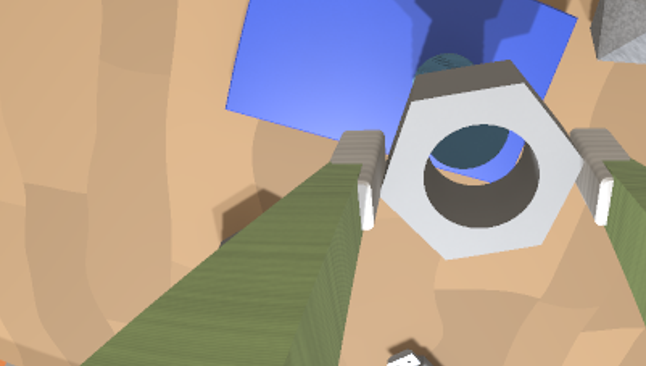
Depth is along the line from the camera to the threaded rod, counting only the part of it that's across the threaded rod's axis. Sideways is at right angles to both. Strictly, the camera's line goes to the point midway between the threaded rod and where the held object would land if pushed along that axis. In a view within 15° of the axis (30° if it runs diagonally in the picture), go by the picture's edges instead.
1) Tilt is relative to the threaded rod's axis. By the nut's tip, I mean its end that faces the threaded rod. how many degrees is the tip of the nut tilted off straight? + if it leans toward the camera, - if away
-3°

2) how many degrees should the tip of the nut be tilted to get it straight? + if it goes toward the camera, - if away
+3°

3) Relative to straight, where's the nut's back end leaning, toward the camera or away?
It's leaning toward the camera.

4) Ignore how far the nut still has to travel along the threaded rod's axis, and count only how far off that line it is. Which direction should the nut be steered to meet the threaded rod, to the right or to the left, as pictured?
It should be steered to the left.

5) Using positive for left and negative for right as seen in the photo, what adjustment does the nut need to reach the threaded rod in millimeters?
+1 mm

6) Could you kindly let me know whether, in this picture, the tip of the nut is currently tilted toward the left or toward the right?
The tip is tilted toward the right.

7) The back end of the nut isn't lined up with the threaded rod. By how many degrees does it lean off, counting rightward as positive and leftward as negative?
-6°
